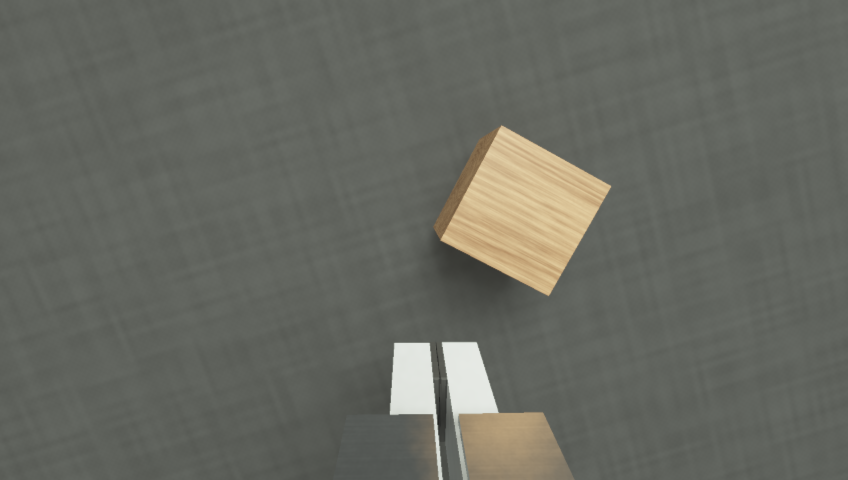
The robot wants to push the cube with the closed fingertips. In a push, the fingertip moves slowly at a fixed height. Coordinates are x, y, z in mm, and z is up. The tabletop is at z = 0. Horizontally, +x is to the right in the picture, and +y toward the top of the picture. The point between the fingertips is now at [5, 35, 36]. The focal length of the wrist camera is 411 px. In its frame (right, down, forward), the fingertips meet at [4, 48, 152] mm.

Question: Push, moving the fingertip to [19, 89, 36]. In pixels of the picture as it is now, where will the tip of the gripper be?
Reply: [475, 227]

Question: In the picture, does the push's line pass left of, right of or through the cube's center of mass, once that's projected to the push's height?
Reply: Left of it

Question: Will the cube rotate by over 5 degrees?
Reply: Yes
